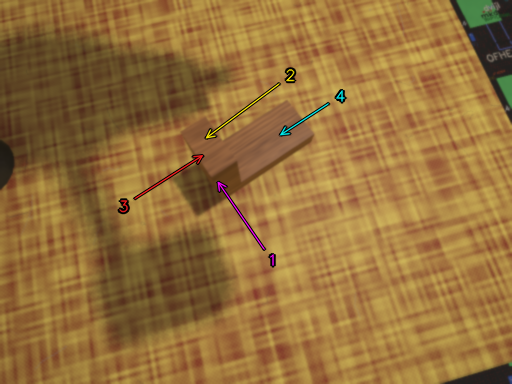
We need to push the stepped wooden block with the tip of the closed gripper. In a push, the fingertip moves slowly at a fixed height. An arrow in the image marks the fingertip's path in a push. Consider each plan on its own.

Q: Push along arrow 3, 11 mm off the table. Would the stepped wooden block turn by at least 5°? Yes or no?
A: Yes

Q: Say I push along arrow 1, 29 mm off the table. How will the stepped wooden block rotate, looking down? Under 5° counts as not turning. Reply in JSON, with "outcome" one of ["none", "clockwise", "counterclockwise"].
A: {"outcome": "clockwise"}
